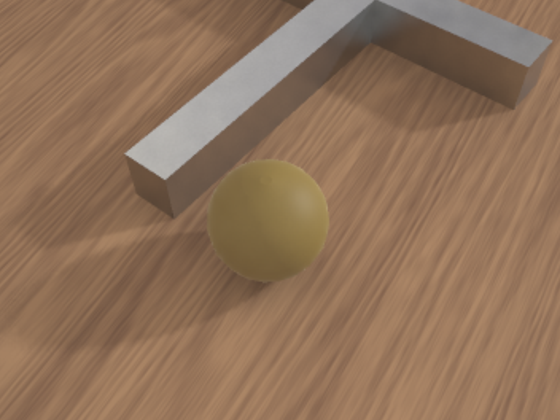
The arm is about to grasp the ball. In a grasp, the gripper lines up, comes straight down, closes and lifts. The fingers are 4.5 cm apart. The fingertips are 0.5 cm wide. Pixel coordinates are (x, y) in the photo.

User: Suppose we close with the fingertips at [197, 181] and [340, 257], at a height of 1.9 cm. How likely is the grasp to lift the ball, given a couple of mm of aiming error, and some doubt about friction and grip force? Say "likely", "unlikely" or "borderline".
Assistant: borderline
